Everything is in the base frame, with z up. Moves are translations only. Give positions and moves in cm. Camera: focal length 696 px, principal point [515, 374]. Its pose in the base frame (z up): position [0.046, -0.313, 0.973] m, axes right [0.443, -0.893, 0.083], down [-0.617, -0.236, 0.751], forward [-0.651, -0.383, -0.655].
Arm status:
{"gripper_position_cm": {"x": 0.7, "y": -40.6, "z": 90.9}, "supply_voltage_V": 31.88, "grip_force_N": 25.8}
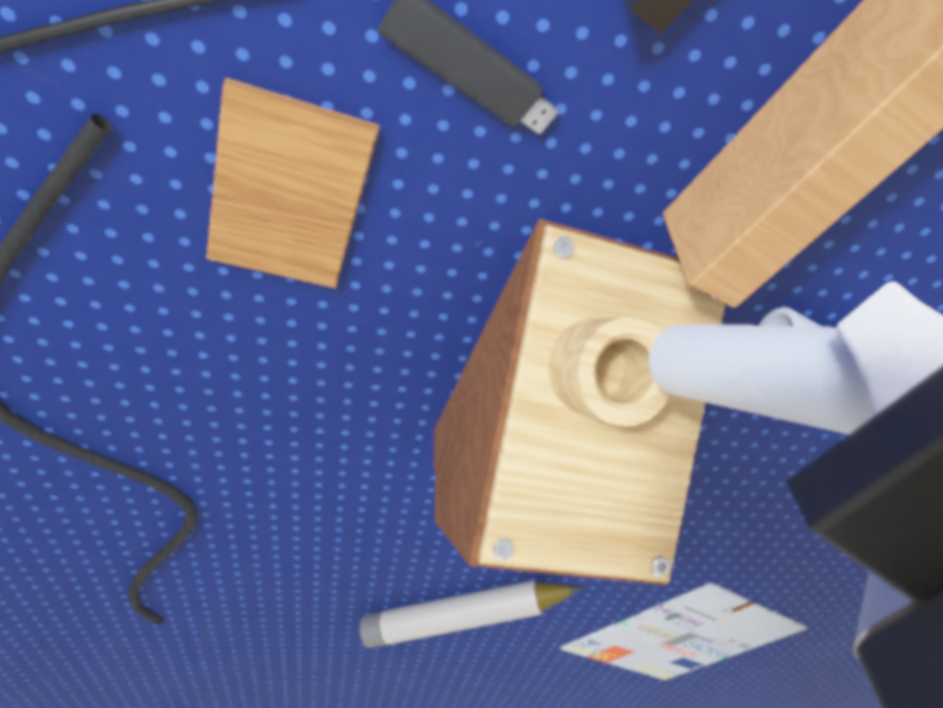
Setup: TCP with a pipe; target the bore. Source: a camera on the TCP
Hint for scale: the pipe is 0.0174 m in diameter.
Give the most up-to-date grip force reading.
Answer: 25.8 N

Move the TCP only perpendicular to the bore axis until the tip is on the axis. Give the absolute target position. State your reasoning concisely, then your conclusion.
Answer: Now at {"x": 0.7, "y": -40.6, "z": 90.9}
Move by {"x": -0.3, "y": 0.1, "z": 0.3}
x: 0.7 - 0.3 = 0.4
y: -40.6 + 0.1 = -40.5
z: 90.9 + 0.3 = 91.2
So: {"x": 0.4, "y": -40.5, "z": 91.2}
